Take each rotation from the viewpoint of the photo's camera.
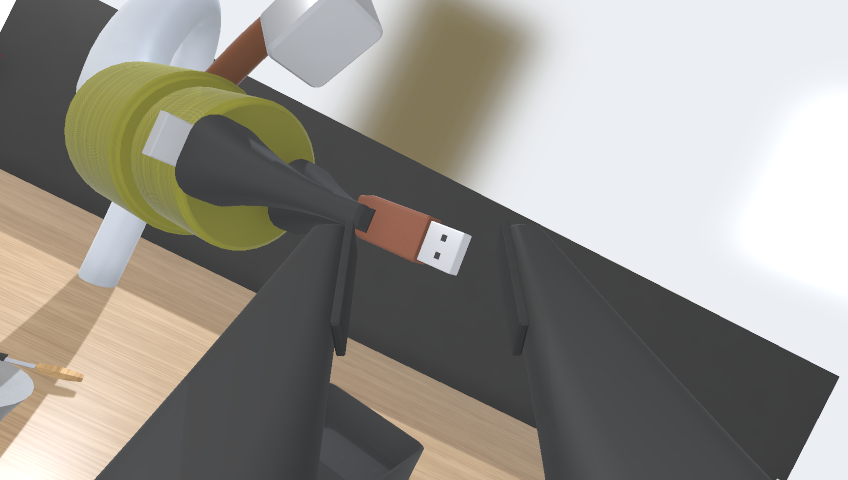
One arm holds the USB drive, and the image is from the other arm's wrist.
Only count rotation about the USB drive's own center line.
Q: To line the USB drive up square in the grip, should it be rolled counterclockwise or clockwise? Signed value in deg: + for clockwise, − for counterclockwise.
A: 4.2
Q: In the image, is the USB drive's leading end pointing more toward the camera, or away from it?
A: Toward
